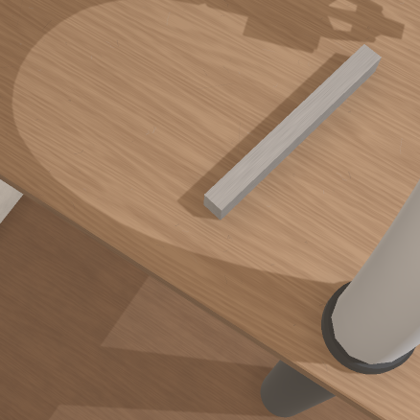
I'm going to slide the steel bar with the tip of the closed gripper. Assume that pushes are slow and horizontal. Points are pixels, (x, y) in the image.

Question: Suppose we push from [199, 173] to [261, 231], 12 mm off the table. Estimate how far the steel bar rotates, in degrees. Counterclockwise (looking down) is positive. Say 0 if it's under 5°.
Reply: 26
